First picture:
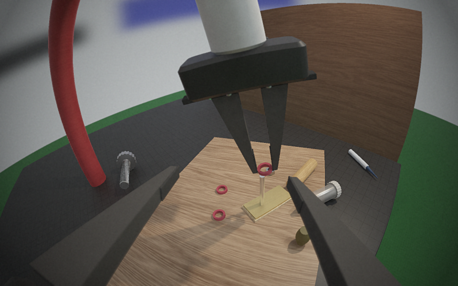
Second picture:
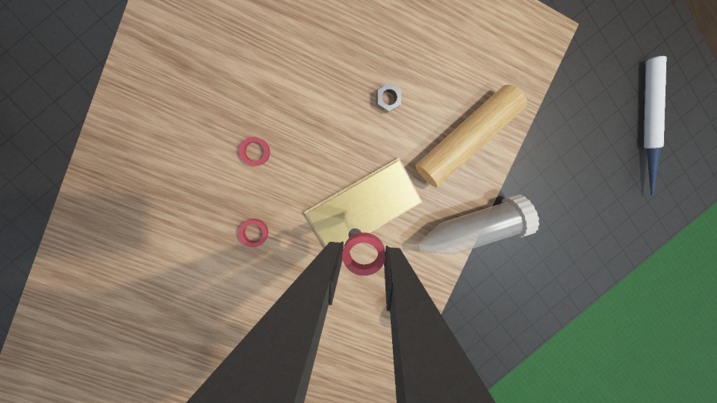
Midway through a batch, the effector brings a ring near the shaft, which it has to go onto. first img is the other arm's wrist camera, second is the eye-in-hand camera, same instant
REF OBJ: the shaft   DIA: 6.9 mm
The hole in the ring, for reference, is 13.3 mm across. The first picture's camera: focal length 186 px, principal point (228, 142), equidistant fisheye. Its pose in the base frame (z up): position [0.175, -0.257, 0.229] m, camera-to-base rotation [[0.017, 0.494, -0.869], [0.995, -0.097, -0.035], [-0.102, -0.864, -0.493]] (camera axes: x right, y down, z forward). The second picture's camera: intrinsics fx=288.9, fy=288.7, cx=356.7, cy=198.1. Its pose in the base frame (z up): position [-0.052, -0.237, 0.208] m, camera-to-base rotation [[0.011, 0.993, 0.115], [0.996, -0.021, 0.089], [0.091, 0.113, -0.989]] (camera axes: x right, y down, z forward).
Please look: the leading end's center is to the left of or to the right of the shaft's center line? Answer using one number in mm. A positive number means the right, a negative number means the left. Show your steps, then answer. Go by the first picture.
Leading end at (265, 170), shaft at (262, 175)
Gap along the axis ≈ 13.0 mm
Pushed straight on, it lands at (264, 178)
Its miss has a component of 2.8 px to the right
Scale that way ≈ 0.74 px/mm
Offset = 2.8 / 0.74 = 3.8 mm
=> 3.8

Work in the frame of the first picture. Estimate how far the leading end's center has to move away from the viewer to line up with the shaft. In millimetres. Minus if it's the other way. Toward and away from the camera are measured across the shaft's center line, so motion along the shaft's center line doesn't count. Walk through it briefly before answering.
The first picture: leading end at (265, 170), shaft at (262, 175)
The second picture: leading end at (364, 251), shaft at (355, 234)
Let g be the gap along the axis, d the offset away from the first picture's camera, and s the offset to the right in the first picture
s ≈ 3.8 mm
In the first picture it looks 7.1 mm out along the axis: 0.76 g + 0.65 d - 0.01 s = 7.1
In the second picture it looks 8.7 mm out along the axis: 0.25 g - 0.85 d + 0.46 s = 8.7
Solving: g = 13.1 mm, d = -4.3 mm
=> 4.3
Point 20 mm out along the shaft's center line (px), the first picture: (262, 164)
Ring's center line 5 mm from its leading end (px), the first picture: (264, 167)
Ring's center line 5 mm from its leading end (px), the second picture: (363, 256)
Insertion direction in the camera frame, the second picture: [-0.09, -0.11, 0.99]
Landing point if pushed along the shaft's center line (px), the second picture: (361, 244)

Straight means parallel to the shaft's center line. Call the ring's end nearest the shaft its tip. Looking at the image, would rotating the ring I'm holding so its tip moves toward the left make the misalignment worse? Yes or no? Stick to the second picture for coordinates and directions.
No

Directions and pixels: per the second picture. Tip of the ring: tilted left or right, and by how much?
Right by 11°
